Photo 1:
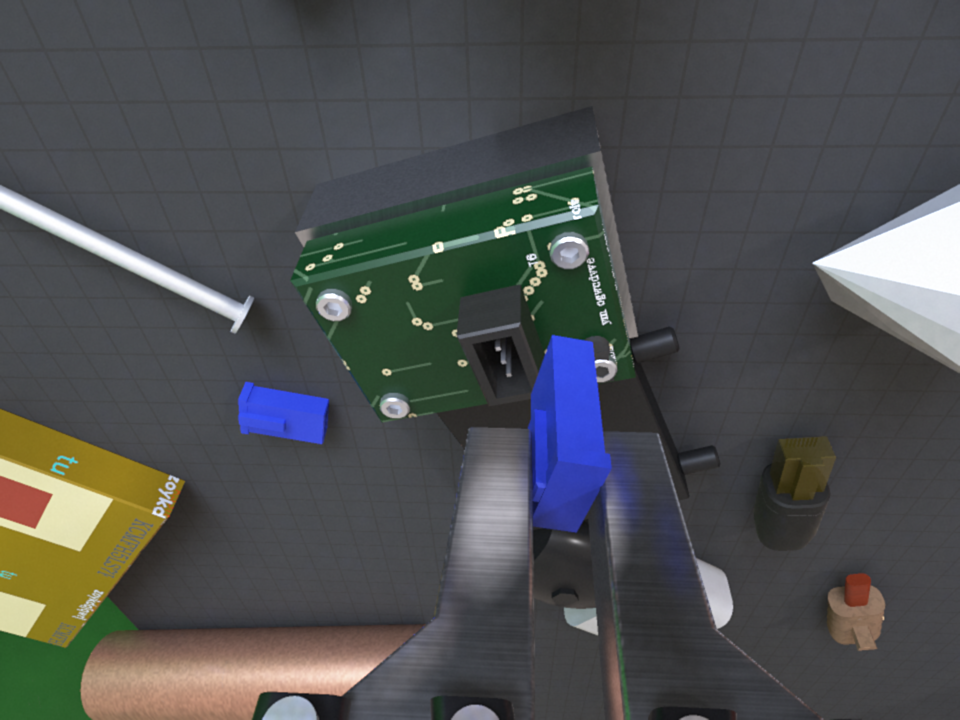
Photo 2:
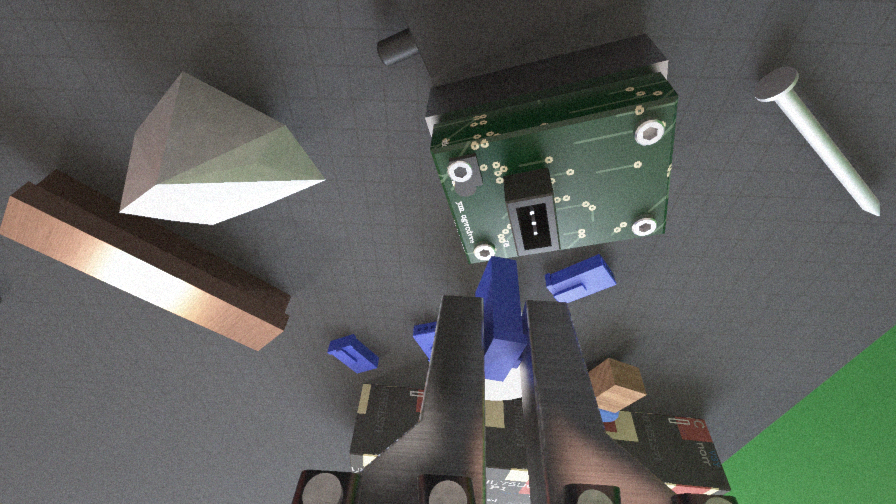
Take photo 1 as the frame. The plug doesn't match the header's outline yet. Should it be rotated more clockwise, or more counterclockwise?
It should be rotated more counterclockwise.
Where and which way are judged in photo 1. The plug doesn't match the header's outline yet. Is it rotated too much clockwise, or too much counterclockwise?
It's rotated too much clockwise.
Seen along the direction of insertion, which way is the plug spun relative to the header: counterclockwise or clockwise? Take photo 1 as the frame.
It's spun clockwise.
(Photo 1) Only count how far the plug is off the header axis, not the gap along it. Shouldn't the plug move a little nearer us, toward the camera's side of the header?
No
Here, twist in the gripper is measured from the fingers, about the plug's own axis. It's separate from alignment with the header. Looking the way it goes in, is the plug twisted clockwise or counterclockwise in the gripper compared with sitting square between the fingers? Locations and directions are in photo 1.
It's twisted clockwise in the gripper.
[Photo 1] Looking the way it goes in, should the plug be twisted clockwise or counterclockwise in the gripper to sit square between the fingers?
It should be twisted counterclockwise in the gripper.
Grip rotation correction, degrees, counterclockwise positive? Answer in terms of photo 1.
+11°
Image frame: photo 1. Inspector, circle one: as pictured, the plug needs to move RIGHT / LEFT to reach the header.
Left
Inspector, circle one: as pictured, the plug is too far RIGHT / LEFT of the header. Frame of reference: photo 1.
Right
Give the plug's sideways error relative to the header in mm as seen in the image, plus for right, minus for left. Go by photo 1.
+8.3 mm
